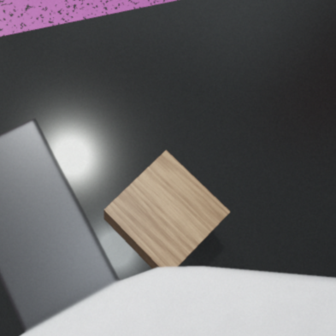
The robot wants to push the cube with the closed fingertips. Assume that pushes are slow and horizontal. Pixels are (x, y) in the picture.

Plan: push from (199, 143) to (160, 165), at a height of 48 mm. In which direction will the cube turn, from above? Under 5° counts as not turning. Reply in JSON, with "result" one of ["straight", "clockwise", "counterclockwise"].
{"result": "counterclockwise"}
